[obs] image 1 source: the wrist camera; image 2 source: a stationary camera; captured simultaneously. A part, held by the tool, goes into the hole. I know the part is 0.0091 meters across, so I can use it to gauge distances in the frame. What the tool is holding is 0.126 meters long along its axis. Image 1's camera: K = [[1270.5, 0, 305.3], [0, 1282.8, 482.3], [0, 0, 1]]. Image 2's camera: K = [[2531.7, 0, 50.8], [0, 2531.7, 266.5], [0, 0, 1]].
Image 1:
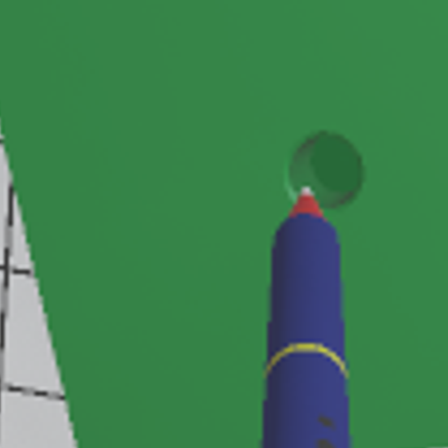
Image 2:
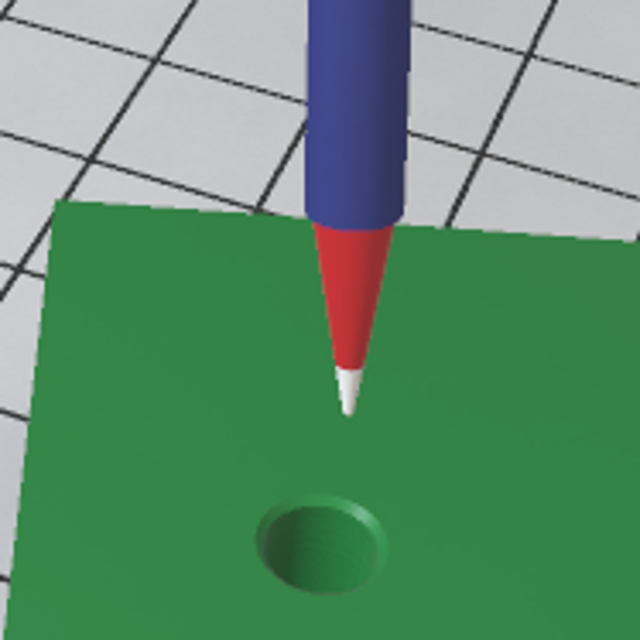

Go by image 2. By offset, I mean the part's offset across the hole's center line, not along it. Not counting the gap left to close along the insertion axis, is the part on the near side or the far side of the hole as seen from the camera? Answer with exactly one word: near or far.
far
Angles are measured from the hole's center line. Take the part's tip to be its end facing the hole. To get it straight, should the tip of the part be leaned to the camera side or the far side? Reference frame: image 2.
Lean it 15° to the far side.
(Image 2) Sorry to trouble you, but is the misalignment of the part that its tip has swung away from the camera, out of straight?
No
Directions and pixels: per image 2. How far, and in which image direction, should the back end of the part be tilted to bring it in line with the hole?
6° to the right
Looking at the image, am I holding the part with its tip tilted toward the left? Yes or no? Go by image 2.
No
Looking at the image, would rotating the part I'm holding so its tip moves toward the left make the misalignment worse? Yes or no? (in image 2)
No
